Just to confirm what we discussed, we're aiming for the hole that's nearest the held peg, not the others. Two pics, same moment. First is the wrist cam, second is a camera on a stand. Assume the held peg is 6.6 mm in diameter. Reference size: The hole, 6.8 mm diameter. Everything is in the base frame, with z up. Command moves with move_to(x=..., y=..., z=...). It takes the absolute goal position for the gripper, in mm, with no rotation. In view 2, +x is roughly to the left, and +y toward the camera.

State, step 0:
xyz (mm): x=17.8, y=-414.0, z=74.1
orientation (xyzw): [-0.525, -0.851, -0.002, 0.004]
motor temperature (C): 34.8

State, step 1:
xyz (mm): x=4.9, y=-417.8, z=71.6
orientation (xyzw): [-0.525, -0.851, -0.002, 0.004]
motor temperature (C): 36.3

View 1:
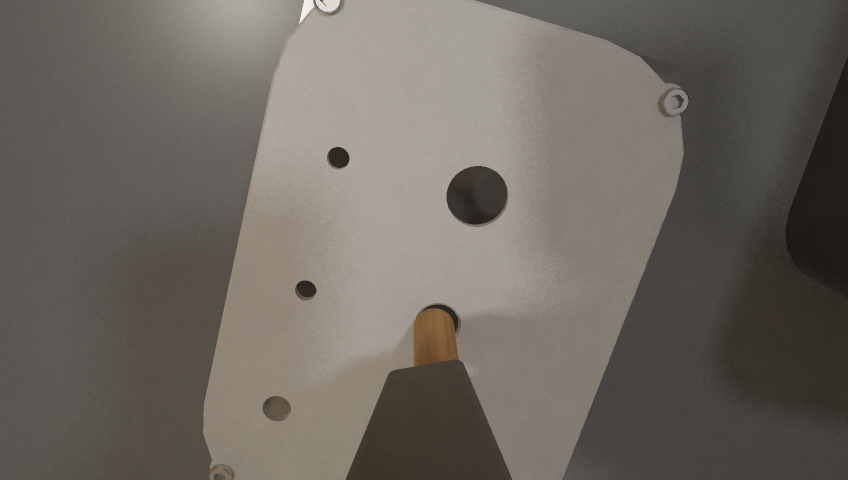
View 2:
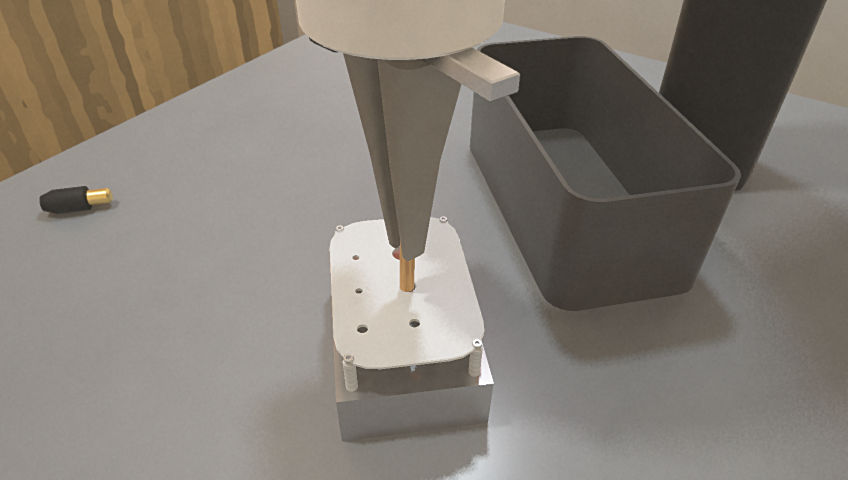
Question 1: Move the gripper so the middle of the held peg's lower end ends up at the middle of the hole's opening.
move_to(x=4.3, y=-418.2, z=71.3)
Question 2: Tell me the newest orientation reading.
[-0.525, -0.851, -0.002, 0.004]
